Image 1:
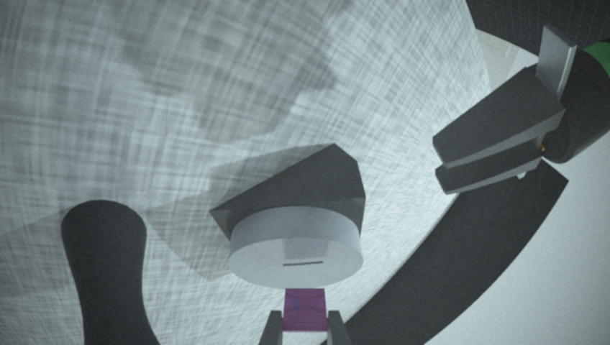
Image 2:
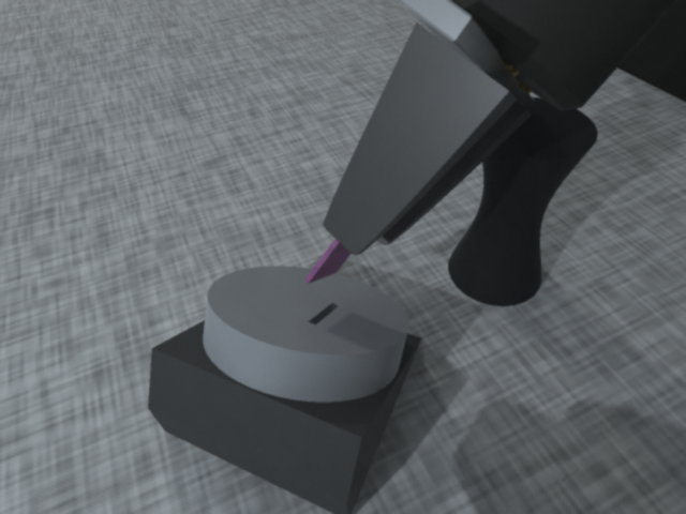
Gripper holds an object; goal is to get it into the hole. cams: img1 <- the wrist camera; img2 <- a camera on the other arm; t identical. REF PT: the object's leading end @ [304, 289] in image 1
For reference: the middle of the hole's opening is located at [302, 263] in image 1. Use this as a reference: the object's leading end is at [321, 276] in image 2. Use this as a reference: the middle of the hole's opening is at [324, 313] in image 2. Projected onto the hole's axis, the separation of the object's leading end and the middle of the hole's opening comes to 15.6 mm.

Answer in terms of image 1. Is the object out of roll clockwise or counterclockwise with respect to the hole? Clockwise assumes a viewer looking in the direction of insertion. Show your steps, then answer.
Across its leading end, its midline runs from [285, 288] to [324, 288]
Matched to the hole, that would run from [285, 290] to [324, 287]
So it's rolled about 6° clockwise
Answer: Clockwise
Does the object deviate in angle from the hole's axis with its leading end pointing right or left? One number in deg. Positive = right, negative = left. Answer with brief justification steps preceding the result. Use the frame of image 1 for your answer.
Leading end at [304, 289]
30 mm back along its center line: [304, 328]
If it were straight, that would be at [307, 336]
The difference has a component of 1.9 px left
At about 1.83 px/mm, that's 1.9 / 1.83 = 1.0 mm
Its rear end leans asin(1.0 / 30) = 2° that way, so its leading end points right
Answer: 2
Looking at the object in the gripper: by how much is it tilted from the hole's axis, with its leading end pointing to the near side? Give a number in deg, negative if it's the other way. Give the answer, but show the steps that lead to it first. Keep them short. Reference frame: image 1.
If it were straight, the object would be seen about 73° from end-on
It's seen about 47° from end-on
Its rear end leans 73 - 47 = 26° to the near side, so its leading end points to the far side
Answer: -26
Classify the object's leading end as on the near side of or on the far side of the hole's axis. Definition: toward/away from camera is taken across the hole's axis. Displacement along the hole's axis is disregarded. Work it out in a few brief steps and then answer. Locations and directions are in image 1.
Image 1: leading end at [304, 289], hole at [302, 263]
Image 2: leading end at [321, 276], hole at [324, 313]
Let g be the gap along the axis, d the offset away from image 1's camera, and s the offset to the right in image 1
s ≈ 0.7 mm
In image 1 it looks 16.1 mm out along the axis: 0.92 g + 0.39 d = 16.1
In image 2 it looks -4.3 mm across the axis (right is positive): -0.9 d - 0.43 s = -4.3
Solving: g = 15.6 mm, d = 4.4 mm
Answer: Far side
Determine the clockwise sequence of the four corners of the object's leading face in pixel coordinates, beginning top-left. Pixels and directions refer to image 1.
[285, 287], [324, 287], [324, 290], [285, 290]
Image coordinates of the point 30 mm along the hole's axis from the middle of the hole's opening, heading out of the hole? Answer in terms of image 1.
[304, 309]
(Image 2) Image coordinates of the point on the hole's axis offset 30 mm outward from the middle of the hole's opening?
[337, 247]
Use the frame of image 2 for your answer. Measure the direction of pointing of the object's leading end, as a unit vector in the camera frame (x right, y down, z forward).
[-0.55, 0.72, 0.41]
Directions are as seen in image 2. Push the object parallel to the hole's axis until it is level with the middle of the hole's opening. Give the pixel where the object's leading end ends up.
[315, 310]
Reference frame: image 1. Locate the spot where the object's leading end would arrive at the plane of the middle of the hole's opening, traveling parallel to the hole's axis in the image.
[303, 266]
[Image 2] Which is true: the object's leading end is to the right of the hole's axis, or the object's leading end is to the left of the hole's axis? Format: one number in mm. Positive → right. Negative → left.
-4.3
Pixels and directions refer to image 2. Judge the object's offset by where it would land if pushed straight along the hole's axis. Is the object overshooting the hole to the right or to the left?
left
